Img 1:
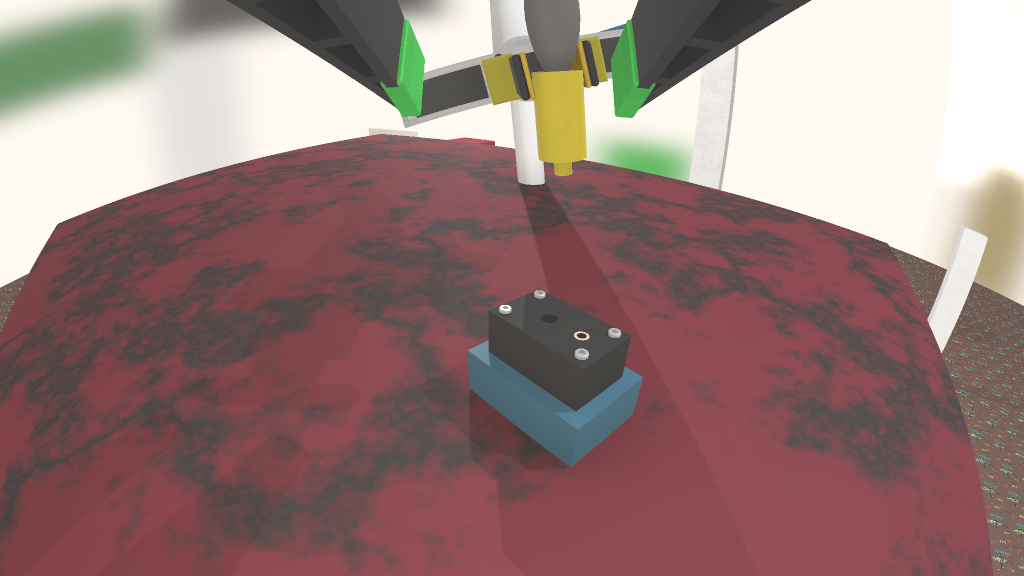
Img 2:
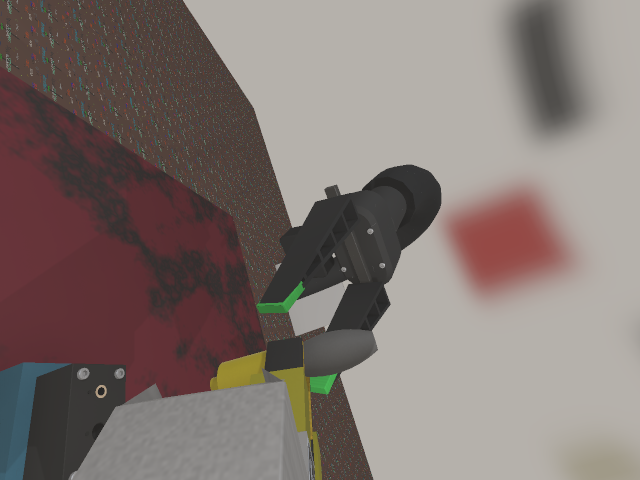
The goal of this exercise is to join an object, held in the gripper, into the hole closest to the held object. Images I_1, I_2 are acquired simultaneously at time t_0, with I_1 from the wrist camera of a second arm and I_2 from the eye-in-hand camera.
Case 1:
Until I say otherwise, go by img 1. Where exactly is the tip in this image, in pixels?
(563, 173)
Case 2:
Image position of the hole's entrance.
(549, 317)
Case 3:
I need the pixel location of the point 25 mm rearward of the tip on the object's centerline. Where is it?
(559, 109)
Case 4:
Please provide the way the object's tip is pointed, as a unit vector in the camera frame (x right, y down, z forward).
[0.09, 0.86, 0.51]
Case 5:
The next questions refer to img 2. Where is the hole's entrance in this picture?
(99, 431)
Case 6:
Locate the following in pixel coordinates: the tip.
(213, 385)
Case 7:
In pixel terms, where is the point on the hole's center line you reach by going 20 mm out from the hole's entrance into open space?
(131, 420)
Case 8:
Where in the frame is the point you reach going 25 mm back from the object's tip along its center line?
(260, 372)
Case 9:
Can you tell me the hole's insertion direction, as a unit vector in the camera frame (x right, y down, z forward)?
[-0.92, 0.37, 0.13]
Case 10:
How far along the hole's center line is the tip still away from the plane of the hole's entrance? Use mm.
66.8 mm
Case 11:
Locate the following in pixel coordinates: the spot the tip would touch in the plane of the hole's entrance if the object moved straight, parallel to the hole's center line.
(103, 423)
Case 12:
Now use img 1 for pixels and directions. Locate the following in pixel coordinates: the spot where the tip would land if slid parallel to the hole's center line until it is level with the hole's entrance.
(552, 322)
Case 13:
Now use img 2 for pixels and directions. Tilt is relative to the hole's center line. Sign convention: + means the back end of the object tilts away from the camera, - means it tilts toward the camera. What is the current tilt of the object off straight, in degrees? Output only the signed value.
+7
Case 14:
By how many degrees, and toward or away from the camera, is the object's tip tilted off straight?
7 degrees, toward the camera.
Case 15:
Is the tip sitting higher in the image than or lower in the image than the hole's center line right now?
higher
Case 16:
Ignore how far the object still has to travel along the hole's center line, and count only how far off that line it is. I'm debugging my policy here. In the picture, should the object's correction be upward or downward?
Downward
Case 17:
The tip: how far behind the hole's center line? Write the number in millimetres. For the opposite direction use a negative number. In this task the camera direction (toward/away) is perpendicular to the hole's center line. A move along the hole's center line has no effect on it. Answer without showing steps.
2.4
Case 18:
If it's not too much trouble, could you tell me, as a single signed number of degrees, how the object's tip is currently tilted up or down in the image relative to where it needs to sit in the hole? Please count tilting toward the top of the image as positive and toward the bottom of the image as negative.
+3°
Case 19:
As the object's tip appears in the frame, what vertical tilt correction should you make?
Tip tilted down
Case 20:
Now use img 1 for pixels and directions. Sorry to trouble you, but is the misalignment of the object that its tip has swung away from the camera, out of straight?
Yes
